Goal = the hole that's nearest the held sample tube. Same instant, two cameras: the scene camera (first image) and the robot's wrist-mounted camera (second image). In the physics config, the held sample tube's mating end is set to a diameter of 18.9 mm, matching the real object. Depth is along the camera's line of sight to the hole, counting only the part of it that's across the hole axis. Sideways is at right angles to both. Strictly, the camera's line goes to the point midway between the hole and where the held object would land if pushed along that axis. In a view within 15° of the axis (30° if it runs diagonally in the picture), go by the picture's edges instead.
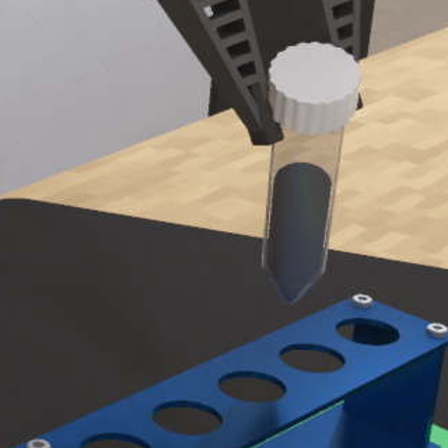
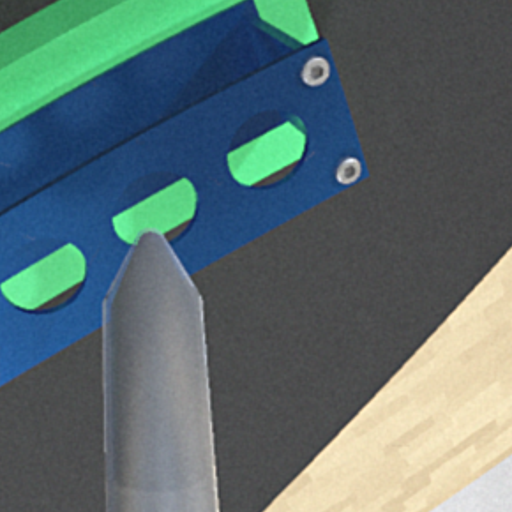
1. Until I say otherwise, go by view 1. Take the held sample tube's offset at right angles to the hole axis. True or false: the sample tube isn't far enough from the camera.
False

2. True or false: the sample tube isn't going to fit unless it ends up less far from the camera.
True

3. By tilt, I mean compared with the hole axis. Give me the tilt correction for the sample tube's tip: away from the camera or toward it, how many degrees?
Toward the camera, 27°

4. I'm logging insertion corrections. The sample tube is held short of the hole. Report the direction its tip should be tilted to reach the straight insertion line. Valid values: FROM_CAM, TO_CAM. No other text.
TO_CAM

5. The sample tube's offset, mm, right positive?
-9.0 mm
